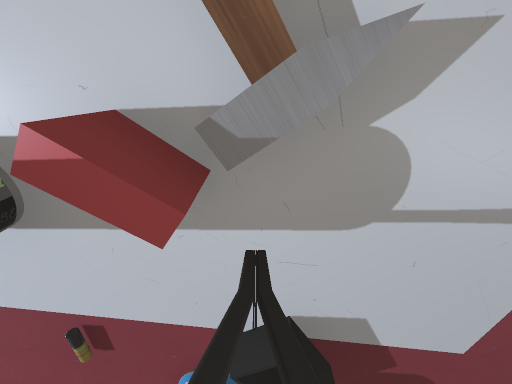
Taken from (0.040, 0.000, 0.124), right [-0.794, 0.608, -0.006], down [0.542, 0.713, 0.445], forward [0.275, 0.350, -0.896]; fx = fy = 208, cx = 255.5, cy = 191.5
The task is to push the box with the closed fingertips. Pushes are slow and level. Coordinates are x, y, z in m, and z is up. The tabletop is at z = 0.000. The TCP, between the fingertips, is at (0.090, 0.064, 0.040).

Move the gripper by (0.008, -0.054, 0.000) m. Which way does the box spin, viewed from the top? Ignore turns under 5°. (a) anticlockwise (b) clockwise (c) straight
a
